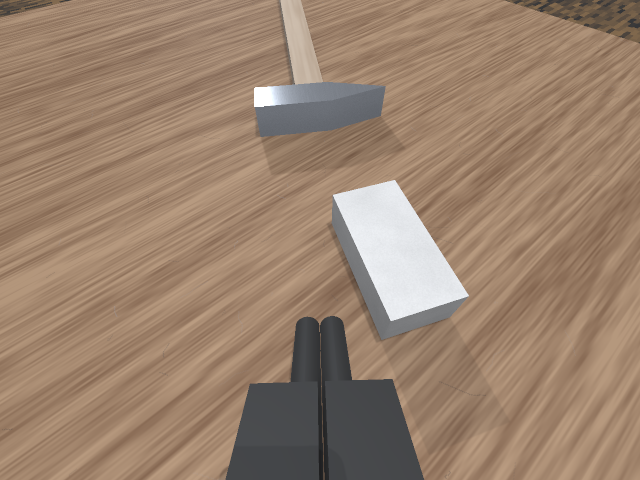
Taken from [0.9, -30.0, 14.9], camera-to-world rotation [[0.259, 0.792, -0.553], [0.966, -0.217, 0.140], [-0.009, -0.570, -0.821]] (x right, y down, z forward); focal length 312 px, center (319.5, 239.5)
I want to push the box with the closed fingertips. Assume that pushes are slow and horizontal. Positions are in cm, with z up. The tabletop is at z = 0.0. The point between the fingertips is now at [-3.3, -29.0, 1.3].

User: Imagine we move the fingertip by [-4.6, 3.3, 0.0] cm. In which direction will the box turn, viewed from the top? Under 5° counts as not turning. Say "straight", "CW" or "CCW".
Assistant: CW
